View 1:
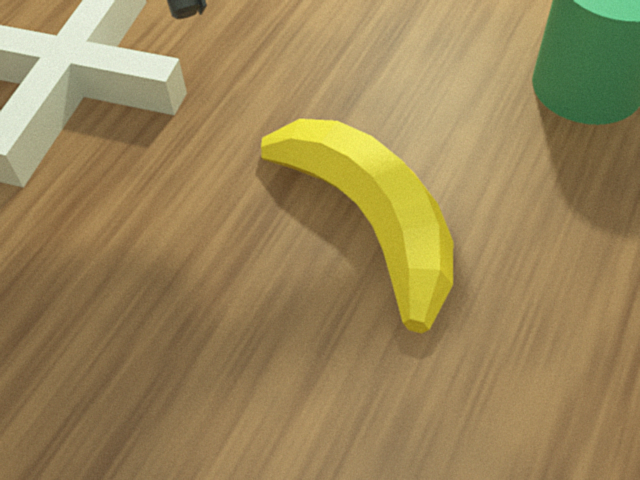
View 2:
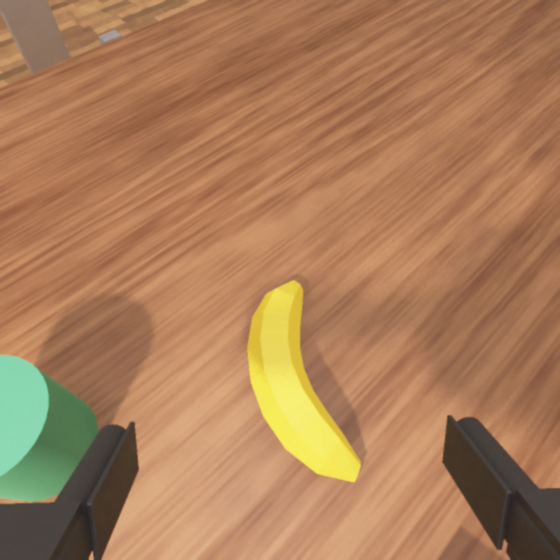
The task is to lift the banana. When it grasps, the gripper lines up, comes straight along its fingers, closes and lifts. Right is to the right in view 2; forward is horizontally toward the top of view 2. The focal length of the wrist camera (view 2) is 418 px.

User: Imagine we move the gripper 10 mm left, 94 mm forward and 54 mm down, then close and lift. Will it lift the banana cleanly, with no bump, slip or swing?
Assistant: No.
